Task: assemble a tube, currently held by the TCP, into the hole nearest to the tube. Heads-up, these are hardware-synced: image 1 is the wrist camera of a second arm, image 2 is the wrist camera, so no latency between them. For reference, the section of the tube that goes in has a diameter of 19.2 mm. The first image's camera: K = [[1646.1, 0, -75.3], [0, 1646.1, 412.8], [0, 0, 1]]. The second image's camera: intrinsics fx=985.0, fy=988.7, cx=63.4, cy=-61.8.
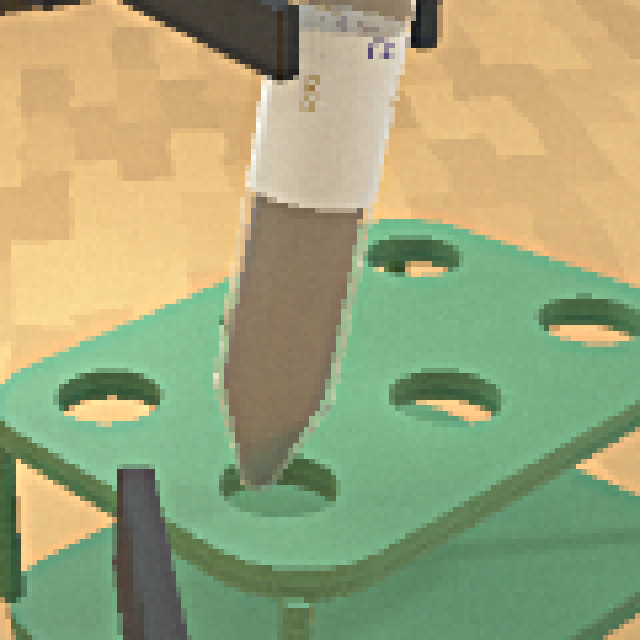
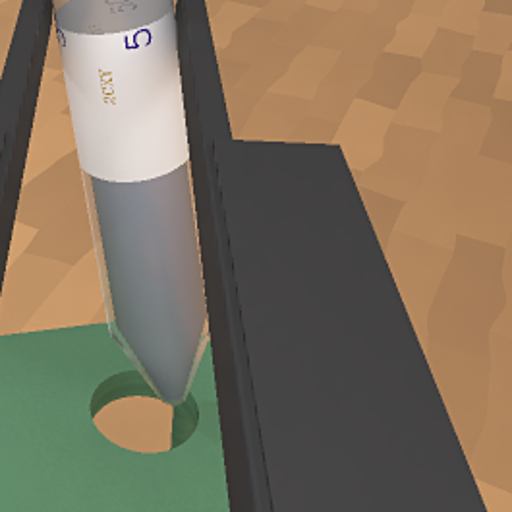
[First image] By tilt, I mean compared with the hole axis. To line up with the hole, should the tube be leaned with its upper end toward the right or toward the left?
Its upper end should be leaned toward the left.

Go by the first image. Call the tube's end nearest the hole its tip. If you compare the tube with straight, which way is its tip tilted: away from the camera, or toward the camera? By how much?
Toward the camera, 6 degrees

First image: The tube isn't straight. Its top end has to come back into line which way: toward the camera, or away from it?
toward

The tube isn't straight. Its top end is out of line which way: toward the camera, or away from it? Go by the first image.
away

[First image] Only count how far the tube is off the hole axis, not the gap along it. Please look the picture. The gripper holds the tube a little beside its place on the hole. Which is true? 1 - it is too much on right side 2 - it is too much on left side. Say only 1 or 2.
2

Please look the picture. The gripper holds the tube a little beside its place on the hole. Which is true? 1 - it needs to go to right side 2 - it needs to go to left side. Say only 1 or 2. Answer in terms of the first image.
1

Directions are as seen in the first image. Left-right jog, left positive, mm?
-3.8 mm

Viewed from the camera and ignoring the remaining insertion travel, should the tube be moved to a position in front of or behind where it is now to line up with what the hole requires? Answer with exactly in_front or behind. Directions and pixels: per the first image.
behind
